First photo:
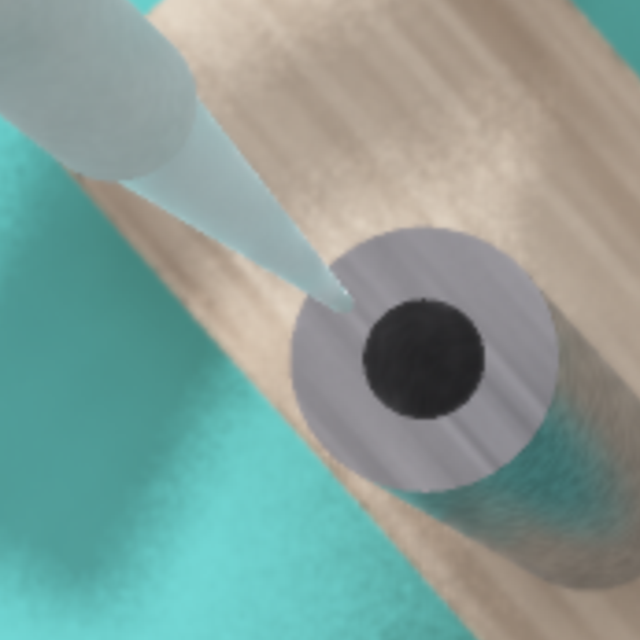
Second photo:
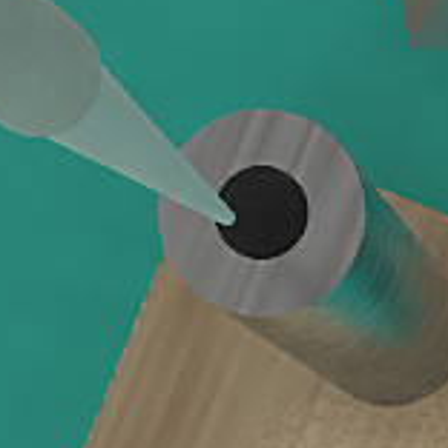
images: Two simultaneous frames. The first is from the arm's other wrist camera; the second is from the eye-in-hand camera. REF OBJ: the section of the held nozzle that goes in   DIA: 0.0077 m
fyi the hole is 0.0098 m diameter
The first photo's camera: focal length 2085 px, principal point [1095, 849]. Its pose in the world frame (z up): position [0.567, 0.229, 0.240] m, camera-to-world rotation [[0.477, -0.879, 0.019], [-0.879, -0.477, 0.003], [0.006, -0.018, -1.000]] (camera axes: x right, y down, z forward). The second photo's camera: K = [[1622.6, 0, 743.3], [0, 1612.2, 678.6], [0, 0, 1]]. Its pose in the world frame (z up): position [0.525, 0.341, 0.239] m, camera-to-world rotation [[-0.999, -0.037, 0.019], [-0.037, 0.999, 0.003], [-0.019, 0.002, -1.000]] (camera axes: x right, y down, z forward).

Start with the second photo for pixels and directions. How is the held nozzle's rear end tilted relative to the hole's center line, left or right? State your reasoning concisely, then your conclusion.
Leading end at [227, 217]
30 mm back along its center line: [87, 111]
If it were straight, that would be at [98, 109]
The difference has a component of 10.5 px left
At about 12.66 px/mm, that's 10.5 / 12.66 = 0.8 mm
Its rear end leans asin(0.8 / 30) = 2° that way, so its leading end points right
Final answer: left
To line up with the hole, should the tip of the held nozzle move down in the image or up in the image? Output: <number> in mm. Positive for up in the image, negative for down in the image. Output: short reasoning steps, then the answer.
Leading end at [227, 217], hole at [261, 212]
Gap along the axis ≈ 9.9 mm
Pushed straight in, it lands at [259, 245]
Its miss has a component of 32.5 px down in the image
Scale that way ≈ 9.66 px/mm
Offset = 32.5 / 9.66 = 3.4 mm
Final answer: +3.4
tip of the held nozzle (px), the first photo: [343, 303]
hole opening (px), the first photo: [424, 359]
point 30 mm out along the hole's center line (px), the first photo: [280, 243]
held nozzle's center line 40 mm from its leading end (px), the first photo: [98, 86]
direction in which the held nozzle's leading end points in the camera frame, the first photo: [-0.02, 0.04, 1.00]
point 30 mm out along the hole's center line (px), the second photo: [149, 111]
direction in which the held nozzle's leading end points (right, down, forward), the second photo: [0.05, -0.01, 1.00]
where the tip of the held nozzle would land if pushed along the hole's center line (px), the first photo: [387, 338]
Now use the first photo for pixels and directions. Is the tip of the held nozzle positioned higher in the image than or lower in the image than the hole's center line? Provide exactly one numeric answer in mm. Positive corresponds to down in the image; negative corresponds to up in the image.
-1.7
